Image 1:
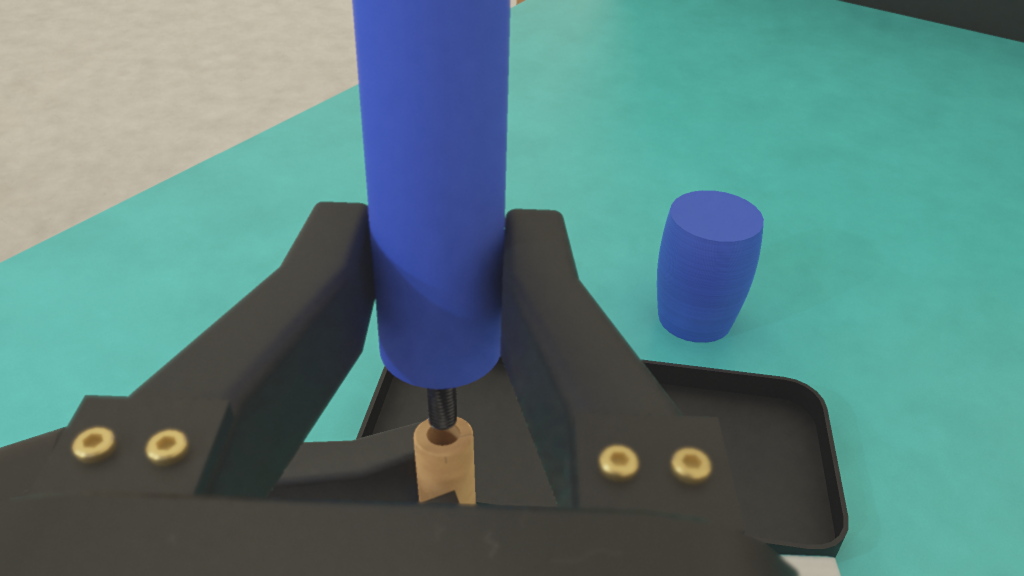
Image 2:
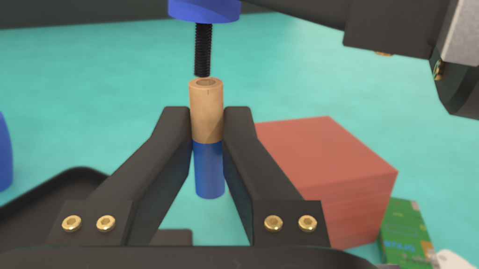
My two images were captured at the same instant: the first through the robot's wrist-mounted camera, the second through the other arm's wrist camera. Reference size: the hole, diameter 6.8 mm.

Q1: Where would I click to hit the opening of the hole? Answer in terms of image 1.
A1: (443, 433)

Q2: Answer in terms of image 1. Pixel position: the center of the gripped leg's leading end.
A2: (442, 420)

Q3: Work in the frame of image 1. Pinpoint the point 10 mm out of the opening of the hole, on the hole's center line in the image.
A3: (441, 396)

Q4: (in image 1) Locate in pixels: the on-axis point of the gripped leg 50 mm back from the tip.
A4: (437, 210)

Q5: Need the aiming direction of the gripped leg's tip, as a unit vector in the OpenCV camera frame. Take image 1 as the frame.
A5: [-0.03, 0.79, 0.62]

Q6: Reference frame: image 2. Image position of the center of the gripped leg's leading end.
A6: (201, 75)

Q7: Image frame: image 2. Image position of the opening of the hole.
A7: (205, 82)

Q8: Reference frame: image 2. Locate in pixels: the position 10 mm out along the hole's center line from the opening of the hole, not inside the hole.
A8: (204, 54)

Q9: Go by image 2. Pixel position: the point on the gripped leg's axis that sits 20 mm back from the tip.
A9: (204, 15)

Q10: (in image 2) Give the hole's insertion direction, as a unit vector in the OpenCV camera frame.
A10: [0.00, 0.88, 0.47]

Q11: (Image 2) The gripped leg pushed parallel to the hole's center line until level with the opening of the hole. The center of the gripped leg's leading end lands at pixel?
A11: (202, 81)

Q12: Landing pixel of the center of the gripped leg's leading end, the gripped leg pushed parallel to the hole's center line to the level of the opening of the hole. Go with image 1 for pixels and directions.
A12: (443, 429)

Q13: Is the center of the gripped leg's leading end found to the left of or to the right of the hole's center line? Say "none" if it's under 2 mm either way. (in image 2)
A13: none

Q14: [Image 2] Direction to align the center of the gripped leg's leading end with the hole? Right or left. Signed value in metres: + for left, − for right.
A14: -0.0012

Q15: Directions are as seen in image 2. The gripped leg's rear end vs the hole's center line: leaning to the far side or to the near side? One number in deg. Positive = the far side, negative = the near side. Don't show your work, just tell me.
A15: 0

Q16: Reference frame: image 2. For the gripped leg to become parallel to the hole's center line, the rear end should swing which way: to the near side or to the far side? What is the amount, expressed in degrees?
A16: 0°

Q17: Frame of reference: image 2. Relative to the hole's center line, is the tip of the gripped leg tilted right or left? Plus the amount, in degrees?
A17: left, 5°

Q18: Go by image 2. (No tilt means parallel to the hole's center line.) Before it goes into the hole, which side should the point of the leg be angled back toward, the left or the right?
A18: It should be angled back toward the right.

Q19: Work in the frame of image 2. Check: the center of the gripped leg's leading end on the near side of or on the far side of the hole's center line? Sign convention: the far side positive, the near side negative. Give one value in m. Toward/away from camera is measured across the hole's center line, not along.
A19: 0.0004
